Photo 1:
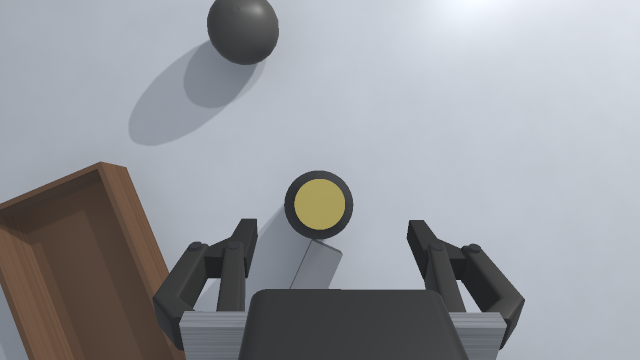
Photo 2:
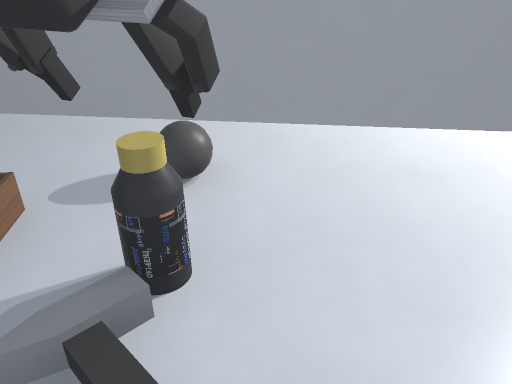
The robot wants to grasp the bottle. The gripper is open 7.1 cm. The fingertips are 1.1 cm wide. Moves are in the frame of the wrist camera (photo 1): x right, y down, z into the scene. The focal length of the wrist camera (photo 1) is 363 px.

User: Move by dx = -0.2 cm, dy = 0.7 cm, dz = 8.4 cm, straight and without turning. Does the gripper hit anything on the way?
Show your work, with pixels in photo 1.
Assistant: Path of the gripper's tip: (332, 228) to (325, 222)
Height above the table: 13.0 cm to 4.5 cm
Nothing is in the way.
Answer: No
